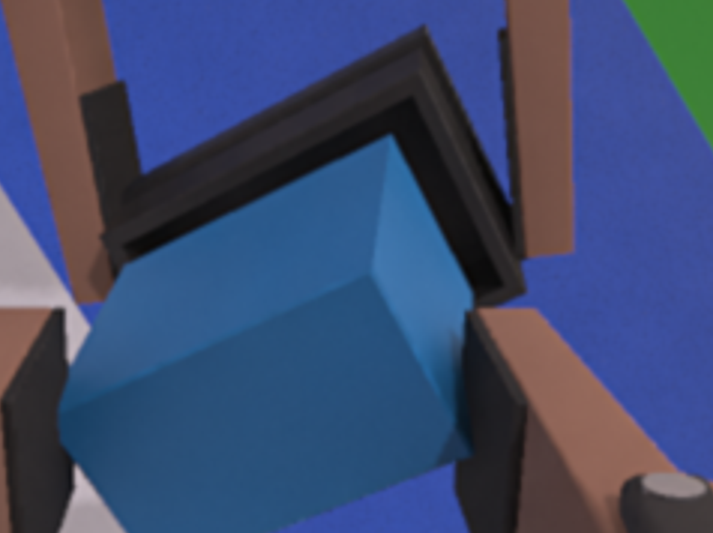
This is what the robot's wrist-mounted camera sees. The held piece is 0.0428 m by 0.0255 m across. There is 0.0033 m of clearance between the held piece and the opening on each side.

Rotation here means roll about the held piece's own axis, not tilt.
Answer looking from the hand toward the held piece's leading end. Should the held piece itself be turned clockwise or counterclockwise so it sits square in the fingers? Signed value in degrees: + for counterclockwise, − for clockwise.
-30
